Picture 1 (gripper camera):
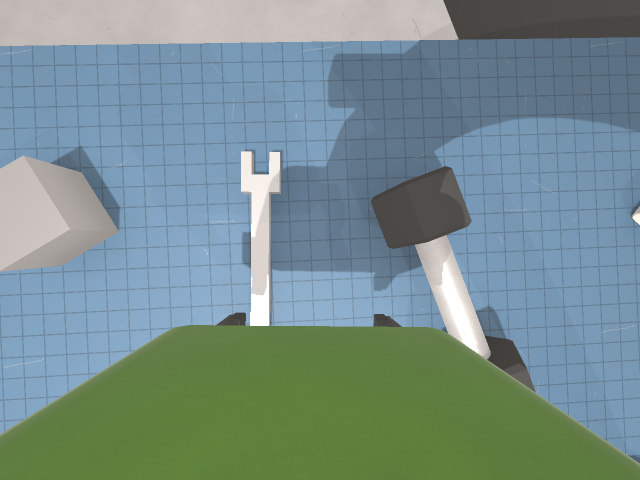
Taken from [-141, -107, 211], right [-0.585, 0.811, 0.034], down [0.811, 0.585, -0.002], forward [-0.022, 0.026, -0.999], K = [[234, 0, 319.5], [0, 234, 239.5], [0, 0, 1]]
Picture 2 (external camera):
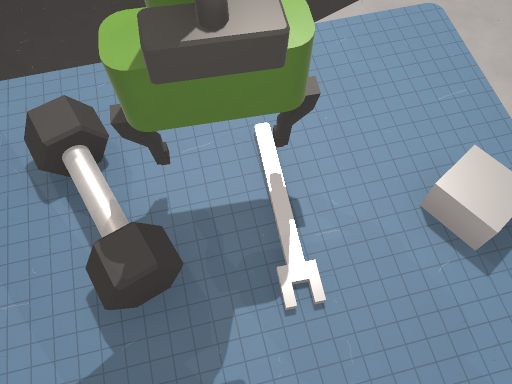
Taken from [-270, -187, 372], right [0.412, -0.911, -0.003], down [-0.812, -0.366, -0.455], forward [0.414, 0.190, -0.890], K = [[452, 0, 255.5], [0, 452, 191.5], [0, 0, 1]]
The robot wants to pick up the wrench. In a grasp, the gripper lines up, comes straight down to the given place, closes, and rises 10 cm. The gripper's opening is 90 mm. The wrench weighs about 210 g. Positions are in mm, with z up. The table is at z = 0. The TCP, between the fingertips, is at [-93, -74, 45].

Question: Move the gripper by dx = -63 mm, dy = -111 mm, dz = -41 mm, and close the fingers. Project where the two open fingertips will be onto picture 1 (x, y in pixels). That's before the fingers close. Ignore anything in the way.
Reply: [197, 173] and [301, 176]

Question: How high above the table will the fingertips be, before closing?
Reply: 4 mm

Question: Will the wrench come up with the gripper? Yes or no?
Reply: Yes

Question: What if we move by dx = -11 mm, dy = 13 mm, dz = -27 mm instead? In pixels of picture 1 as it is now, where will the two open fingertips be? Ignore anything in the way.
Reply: [276, 308] and [384, 310]

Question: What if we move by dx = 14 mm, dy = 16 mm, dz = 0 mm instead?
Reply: [252, 351] and [379, 352]

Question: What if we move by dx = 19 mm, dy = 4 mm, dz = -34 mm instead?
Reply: [247, 329] and [353, 330]
